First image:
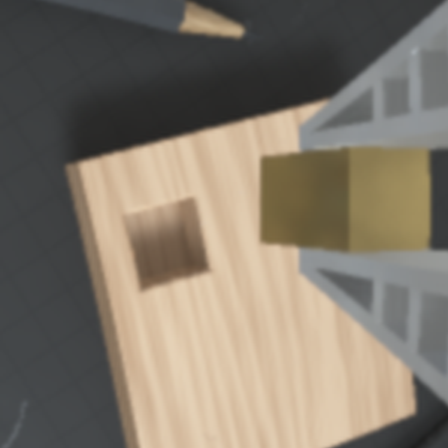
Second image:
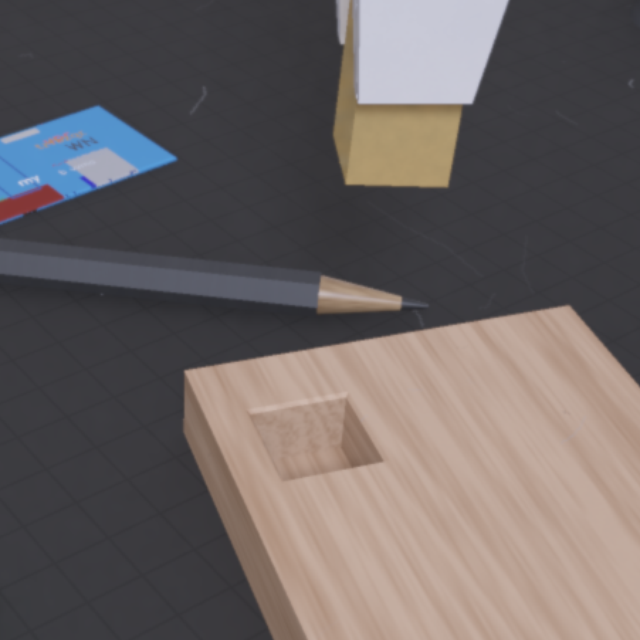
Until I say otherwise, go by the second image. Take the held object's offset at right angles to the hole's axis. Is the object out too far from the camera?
Yes
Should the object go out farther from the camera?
No
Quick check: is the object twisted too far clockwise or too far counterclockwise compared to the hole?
clockwise
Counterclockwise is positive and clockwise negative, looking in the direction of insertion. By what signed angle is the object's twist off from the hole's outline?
-14°
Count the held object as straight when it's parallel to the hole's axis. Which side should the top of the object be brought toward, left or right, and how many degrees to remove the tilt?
Left, 2°
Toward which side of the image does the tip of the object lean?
Left
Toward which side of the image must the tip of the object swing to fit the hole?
Right
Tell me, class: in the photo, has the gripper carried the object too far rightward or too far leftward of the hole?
It has carried it too far rightward.
